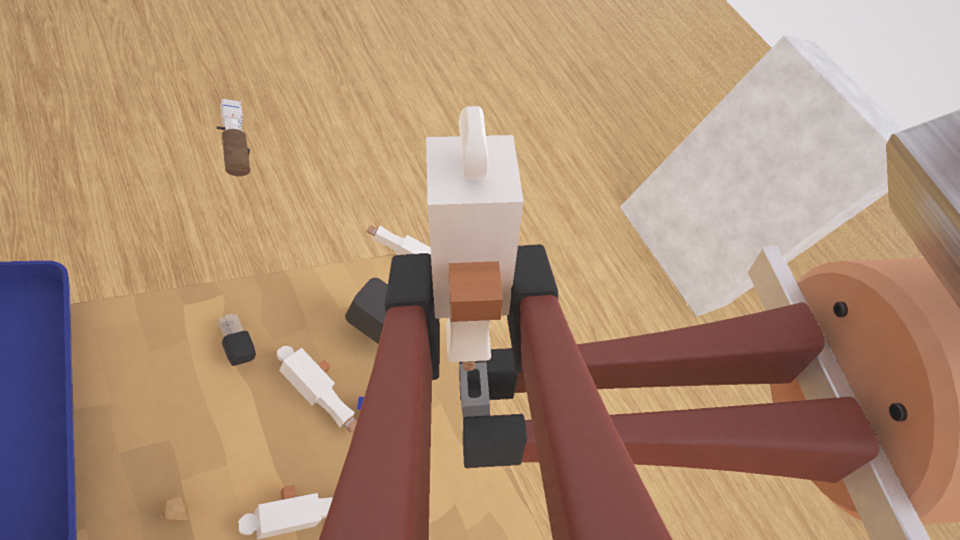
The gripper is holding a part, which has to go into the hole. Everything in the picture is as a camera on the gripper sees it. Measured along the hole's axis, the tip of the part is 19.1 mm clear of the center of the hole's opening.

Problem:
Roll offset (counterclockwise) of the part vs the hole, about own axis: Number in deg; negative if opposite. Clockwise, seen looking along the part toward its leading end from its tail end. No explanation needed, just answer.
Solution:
0
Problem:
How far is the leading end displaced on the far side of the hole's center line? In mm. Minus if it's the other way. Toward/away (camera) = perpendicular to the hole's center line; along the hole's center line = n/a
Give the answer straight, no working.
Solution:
-2.1
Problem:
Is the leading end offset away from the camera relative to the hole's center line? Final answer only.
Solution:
no
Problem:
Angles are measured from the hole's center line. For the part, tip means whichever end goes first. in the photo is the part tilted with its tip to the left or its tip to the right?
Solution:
left
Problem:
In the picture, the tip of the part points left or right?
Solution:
left
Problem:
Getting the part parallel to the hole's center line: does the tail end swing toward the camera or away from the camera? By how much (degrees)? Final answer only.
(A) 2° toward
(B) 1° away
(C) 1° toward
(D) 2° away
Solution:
D
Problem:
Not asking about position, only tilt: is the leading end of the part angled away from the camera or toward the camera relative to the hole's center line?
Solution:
away
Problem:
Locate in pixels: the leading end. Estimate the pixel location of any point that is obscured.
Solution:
[467, 356]
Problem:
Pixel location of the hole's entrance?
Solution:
[473, 383]
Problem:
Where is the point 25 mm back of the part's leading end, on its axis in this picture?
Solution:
[469, 302]
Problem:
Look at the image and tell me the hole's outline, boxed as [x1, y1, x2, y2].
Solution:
[466, 368, 481, 398]
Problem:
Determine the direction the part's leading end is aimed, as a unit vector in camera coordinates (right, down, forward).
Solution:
[-0.03, 0.59, 0.81]
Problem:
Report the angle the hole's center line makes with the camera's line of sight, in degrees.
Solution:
27
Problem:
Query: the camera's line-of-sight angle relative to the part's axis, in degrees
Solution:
28
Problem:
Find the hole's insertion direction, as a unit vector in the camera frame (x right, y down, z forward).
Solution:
[0.03, 0.62, 0.79]
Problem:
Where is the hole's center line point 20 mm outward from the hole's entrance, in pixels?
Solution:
[470, 346]
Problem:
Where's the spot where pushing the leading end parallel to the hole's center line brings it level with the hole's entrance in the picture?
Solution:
[471, 390]
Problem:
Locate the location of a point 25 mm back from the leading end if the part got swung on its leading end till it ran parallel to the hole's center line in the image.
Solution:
[462, 299]
